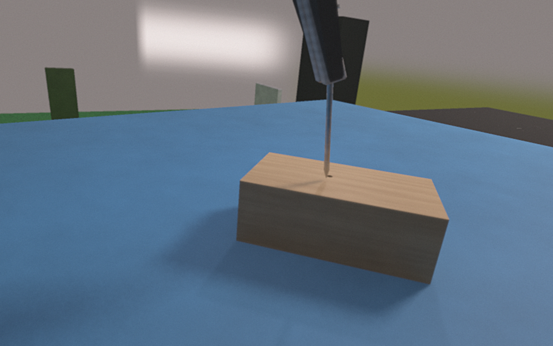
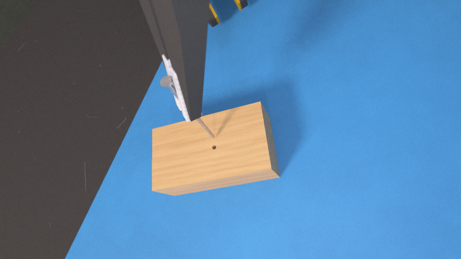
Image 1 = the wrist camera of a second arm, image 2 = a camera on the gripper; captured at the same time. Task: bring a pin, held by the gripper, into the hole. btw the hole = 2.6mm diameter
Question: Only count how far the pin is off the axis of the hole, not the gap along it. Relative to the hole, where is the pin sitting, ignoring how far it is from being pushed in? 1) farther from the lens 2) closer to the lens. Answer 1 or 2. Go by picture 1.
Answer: 2

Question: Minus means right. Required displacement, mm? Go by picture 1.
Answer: -1.3 mm

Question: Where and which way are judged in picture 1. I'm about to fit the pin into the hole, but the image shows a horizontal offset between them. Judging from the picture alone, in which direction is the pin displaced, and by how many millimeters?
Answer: Left, 1.3 mm.

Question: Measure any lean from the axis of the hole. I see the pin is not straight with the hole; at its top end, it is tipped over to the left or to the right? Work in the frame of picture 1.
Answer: It is tipped to the left.

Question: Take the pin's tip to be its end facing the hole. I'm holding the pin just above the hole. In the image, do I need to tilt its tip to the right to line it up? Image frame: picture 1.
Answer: No

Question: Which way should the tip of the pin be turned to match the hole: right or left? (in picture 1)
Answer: Left

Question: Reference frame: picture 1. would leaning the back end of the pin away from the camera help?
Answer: yes

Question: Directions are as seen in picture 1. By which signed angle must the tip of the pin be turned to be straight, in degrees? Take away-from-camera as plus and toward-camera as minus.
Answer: -2°
